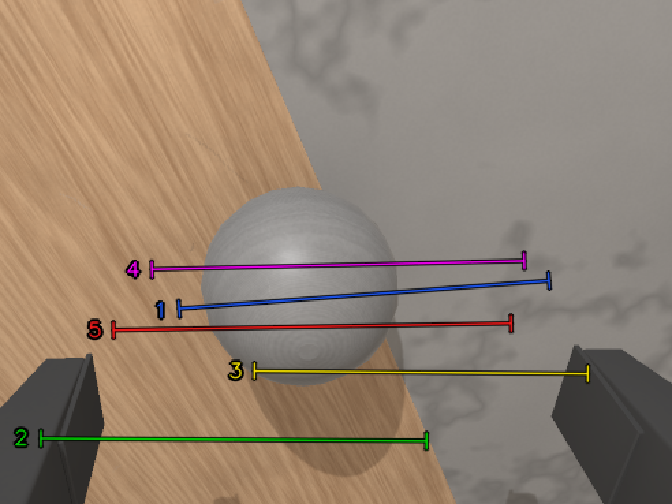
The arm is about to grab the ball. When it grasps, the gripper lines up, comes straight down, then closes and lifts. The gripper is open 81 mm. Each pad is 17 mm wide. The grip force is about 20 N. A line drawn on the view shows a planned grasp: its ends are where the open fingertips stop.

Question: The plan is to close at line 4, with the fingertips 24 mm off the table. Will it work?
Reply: Yes
